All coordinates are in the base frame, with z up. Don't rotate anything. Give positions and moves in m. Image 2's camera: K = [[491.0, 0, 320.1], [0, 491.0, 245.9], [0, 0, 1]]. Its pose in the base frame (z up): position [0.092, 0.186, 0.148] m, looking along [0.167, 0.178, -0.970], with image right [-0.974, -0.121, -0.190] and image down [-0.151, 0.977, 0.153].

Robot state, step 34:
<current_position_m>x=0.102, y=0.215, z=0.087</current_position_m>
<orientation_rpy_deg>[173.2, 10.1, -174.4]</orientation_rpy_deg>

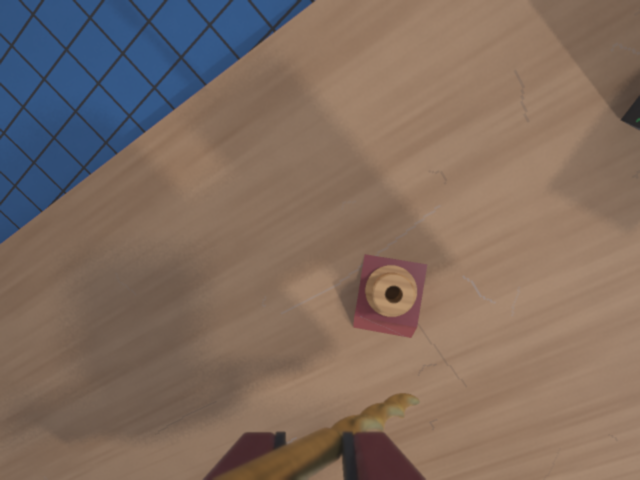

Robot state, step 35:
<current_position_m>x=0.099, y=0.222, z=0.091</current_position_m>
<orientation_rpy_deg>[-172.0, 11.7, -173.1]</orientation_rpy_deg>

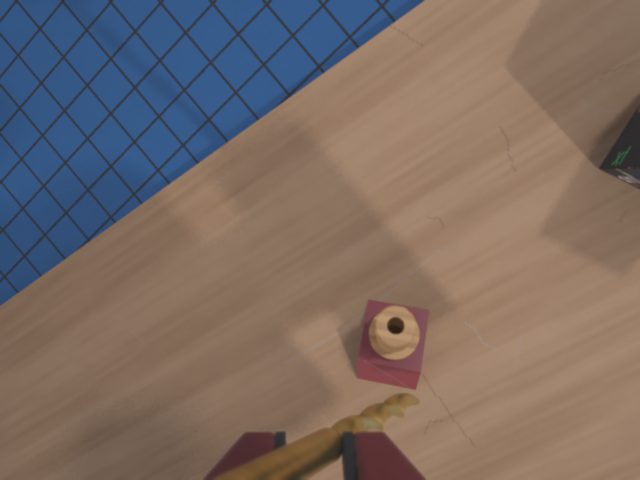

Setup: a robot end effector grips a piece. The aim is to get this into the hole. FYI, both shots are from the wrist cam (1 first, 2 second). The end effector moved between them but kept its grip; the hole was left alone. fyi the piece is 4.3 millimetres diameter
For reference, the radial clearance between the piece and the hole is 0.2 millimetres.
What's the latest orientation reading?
[-172.0, 11.7, -173.1]
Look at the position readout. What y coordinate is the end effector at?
0.222
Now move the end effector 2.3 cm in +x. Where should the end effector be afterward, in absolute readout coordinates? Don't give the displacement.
x=0.122, y=0.222, z=0.091
